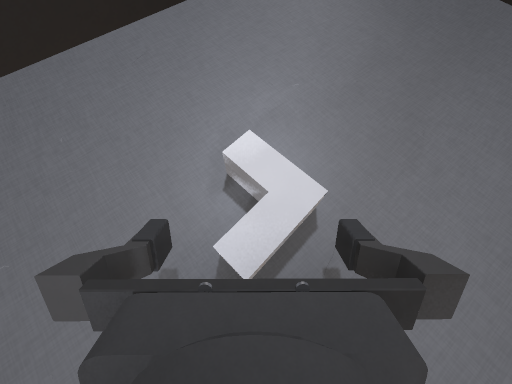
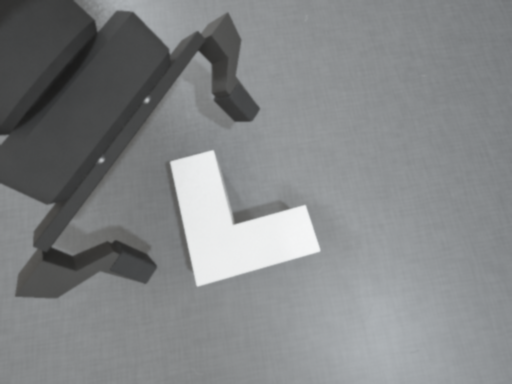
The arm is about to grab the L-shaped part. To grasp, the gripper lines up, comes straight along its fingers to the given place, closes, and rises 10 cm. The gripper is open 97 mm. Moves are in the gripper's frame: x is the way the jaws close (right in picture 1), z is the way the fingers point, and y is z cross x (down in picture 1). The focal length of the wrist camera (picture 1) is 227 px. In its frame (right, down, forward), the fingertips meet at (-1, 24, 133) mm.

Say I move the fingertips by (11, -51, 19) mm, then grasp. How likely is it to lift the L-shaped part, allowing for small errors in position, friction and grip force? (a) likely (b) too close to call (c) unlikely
c

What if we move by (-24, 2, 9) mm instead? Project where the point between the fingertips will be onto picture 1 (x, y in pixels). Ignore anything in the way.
(215, 228)

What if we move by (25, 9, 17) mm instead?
(290, 231)

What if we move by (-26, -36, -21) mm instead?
(193, 187)

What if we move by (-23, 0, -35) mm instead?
(200, 275)

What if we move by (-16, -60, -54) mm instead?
(195, 144)

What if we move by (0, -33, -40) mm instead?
(253, 214)

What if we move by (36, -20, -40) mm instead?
(347, 243)
